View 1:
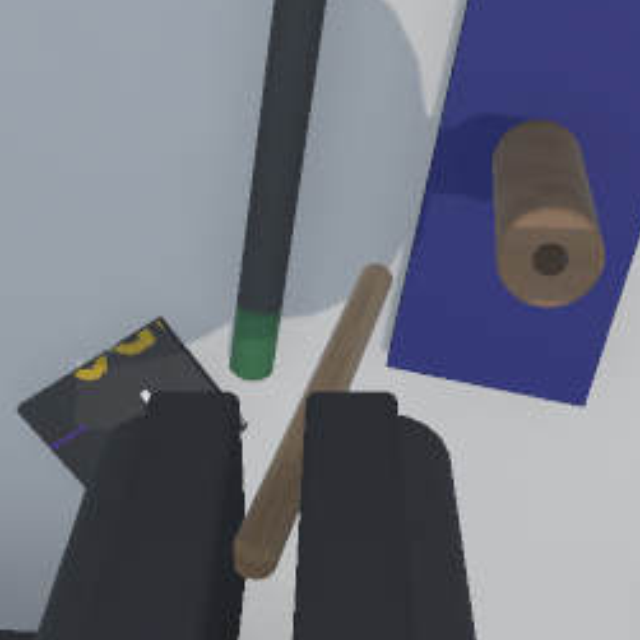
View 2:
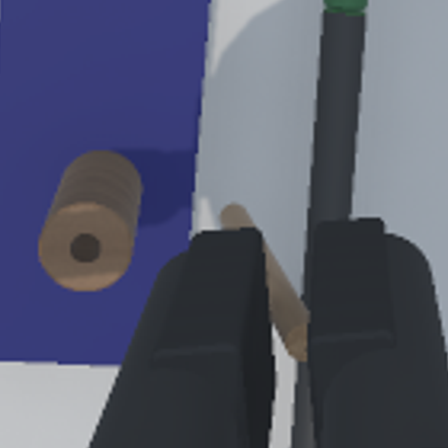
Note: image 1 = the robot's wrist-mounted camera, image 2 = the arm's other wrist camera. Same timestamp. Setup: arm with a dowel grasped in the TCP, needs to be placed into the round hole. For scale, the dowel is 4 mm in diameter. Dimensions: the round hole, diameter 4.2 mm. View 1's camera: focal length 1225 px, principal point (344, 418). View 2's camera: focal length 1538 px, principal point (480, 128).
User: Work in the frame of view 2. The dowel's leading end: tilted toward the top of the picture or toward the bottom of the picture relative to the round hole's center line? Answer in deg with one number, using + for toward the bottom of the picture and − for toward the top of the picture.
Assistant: 0.7
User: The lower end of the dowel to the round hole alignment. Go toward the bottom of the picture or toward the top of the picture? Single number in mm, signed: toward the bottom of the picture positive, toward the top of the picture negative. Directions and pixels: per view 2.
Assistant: 3.9
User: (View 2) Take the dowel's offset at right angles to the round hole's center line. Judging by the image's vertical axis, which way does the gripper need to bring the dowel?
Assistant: Down
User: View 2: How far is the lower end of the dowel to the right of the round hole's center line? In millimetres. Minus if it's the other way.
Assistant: 20.3
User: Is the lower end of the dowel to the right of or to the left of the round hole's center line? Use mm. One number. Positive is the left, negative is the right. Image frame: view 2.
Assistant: -20.3
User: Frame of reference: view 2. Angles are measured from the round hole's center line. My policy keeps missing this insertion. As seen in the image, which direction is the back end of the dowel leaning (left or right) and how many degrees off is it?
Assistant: Right, 6.1 degrees
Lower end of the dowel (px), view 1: (376, 279)
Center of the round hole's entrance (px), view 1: (550, 259)
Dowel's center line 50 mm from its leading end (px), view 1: (273, 513)
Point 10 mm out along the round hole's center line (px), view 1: (555, 294)
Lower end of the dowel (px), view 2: (233, 217)
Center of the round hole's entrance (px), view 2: (85, 248)
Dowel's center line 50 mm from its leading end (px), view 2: (293, 323)
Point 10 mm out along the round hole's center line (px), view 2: (80, 268)
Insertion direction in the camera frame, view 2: [-0.18, -0.19, 0.97]
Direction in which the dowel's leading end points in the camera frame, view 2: [-0.28, -0.17, 0.94]
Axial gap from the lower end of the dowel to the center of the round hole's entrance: 1.7 mm
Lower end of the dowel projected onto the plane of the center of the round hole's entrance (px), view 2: (233, 214)
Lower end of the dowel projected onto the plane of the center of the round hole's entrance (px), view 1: (377, 273)
